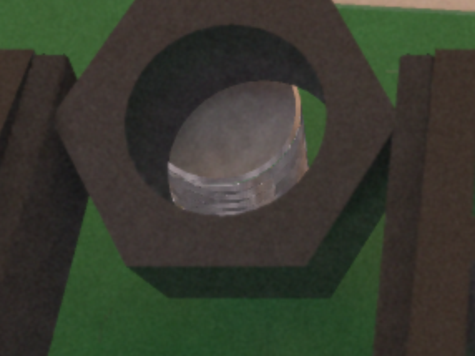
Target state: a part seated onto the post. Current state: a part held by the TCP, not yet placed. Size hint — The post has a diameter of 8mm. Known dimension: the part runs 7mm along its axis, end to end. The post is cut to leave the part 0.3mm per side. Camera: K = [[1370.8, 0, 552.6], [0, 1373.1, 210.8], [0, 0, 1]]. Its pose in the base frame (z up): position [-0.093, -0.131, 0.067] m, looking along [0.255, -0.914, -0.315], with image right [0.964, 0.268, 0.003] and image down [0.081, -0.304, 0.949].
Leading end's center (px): [258, 165]
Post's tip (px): [219, 107]
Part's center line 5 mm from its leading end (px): [235, 131]
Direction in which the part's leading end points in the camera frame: [0.00, 0.26, 0.96]
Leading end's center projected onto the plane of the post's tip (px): [260, 173]
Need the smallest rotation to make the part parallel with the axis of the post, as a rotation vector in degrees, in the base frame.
[-3, 0, -7]
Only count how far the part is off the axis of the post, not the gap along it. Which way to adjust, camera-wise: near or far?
Far.
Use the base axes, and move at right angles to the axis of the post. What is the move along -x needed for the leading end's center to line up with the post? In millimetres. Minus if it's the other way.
2.1
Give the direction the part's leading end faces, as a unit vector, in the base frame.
[0.27, -0.96, -0.05]
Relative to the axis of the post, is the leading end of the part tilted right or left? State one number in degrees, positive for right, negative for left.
8
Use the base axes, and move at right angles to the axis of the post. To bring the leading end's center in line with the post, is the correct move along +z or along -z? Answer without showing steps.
-z
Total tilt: 8°
